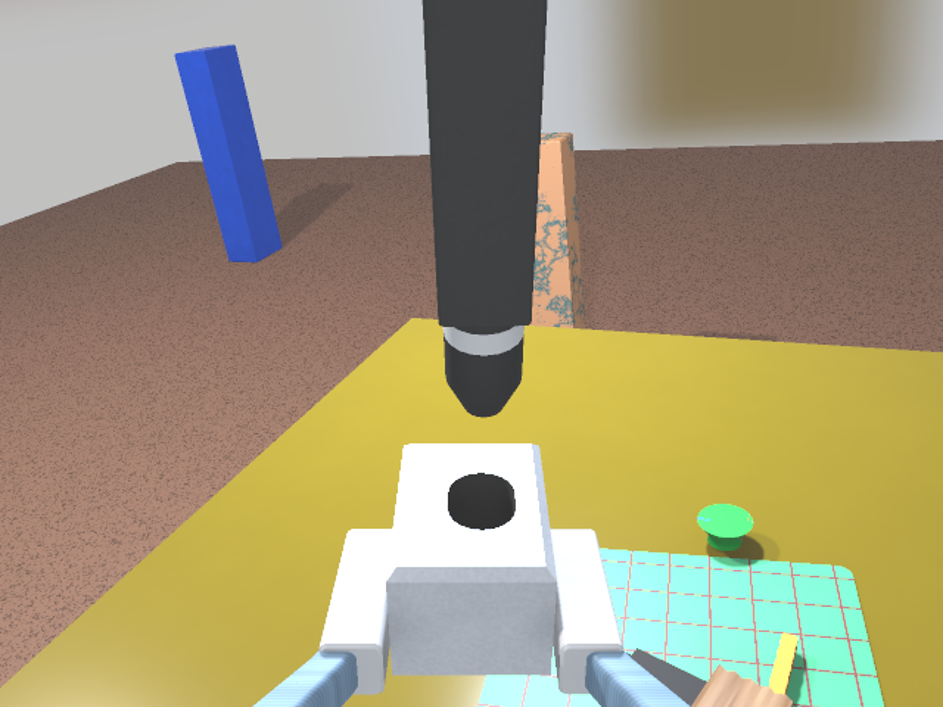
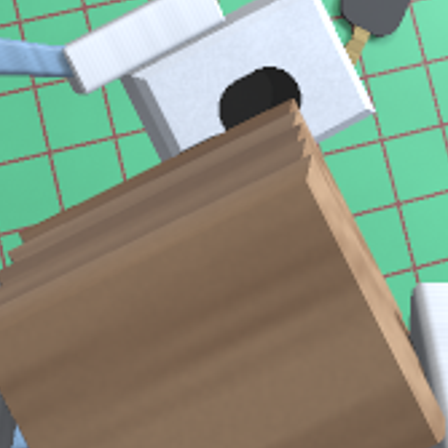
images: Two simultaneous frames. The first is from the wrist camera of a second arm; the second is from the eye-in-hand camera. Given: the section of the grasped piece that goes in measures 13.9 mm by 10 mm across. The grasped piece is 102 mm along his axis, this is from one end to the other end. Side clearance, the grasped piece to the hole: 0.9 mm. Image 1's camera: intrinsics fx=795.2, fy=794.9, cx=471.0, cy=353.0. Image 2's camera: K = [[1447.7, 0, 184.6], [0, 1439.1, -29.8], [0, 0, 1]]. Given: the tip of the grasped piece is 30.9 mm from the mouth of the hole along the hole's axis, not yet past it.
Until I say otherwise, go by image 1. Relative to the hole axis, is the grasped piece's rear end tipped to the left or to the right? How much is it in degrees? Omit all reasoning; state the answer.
0 degrees
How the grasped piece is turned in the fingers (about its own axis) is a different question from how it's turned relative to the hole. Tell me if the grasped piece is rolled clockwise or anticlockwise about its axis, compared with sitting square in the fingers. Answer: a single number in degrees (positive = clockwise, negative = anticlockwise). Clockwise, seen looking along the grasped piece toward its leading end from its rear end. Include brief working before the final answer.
Across its leading end, its midline runs from [463, 397] to [504, 396]
Square in the fingers, that would run from [465, 390] to [502, 403]
So it's rolled about 27° anticlockwise
So: -27
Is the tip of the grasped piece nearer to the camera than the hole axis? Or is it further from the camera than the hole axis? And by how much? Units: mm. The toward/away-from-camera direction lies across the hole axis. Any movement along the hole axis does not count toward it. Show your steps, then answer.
Image 1: leading end at [483, 397], hole at [481, 500]
Image 2: leading end at [213, 164], hole at [260, 104]
Let g be the gap along the axis, d the offset away from image 1's camera, and s the offset to the right in image 1
s ≈ 0.2 mm
In image 1 it looks 13.9 mm out along the axis: 0.78 g + 0.62 d = 13.9
In image 2 it looks 10.6 mm across the axis (down is positive): -0.63 d + 0.77 s = 10.6
Solving: g = 31.0 mm, d = -16.6 mm
So: 16.6 mm nearer
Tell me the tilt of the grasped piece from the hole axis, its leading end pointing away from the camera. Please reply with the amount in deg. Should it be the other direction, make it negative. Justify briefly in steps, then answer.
If it were straight, the grasped piece would be seen about 59° from end-on
It's seen about 46° from end-on
Its rear end leans 59 - 46 = 13° nearer to the camera, so its leading end points further from the camera
So: 13
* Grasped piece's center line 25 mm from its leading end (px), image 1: [483, 242]
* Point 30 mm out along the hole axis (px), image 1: [482, 346]
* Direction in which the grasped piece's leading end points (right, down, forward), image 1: [0.01, 0.75, 0.66]
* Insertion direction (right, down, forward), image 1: [0.00, 0.88, 0.47]
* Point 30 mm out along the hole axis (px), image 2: [304, 114]
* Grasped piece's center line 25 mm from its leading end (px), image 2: [212, 198]
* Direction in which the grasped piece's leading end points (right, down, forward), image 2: [0.03, -0.06, 1.00]
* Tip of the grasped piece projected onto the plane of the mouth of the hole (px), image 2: [178, 147]
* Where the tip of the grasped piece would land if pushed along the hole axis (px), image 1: [482, 567]
